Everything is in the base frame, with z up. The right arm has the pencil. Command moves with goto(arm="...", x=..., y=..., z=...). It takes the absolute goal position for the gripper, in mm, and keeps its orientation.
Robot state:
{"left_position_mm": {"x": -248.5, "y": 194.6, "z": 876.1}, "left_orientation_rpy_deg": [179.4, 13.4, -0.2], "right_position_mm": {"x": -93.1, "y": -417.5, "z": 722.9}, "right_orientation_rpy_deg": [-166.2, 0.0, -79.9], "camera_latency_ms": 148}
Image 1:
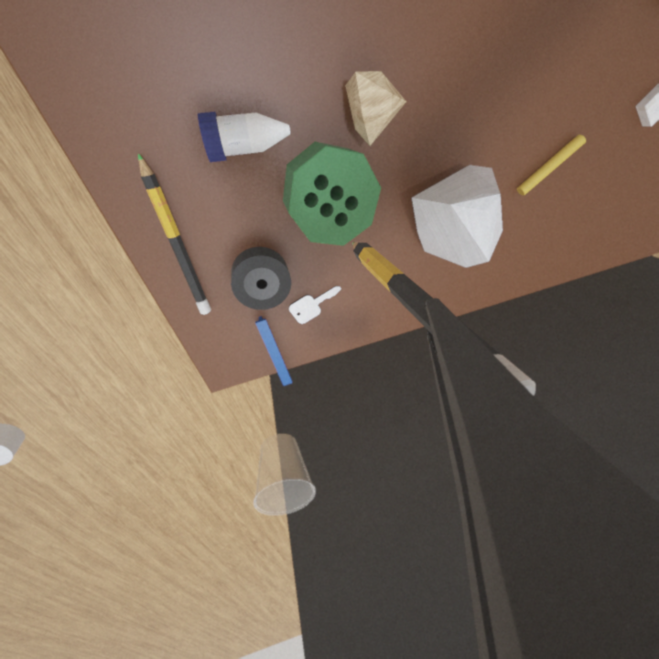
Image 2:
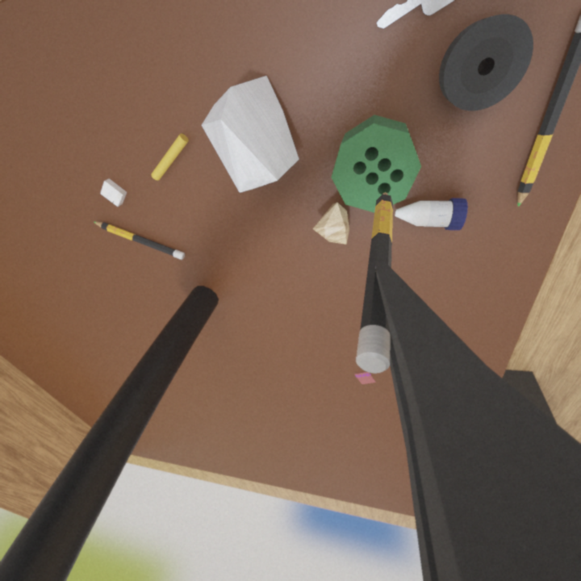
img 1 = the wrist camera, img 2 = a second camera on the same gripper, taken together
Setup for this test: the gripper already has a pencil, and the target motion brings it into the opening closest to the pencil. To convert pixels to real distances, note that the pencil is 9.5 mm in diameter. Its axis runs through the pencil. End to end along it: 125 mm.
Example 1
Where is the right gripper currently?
{"x": -93.1, "y": -417.5, "z": 722.9}
